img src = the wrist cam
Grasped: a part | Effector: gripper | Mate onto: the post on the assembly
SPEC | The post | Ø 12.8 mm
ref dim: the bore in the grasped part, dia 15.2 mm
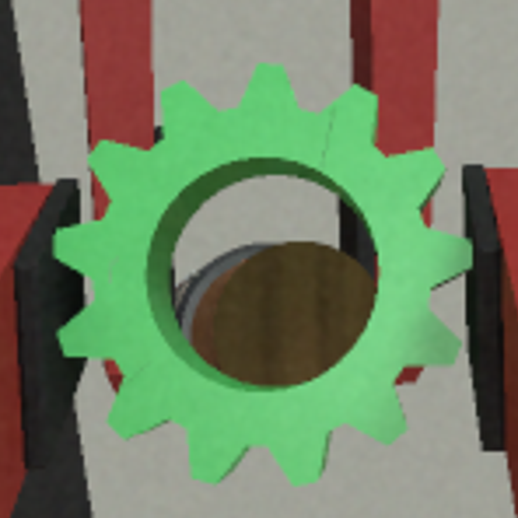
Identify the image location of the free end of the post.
[300, 328]
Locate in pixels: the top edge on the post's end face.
[301, 241]
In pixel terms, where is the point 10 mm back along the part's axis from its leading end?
[268, 276]
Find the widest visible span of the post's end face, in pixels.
177
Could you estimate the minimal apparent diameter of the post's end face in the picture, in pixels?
173
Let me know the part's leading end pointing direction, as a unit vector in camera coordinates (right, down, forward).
[-0.03, 0.16, 0.99]
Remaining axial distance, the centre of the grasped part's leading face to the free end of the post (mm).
Can't tell exactly when looking along the axis: roughly 0 to 18 mm. A look from the side would help.
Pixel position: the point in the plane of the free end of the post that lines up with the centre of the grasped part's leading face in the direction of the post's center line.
[272, 281]
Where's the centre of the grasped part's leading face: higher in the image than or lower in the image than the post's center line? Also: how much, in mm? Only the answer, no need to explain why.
3.4 mm higher
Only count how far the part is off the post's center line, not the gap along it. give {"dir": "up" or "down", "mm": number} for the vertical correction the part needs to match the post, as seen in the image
{"dir": "down", "mm": 3.4}
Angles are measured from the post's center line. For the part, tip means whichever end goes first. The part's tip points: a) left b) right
b
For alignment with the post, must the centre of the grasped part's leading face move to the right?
yes
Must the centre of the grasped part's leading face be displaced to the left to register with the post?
no
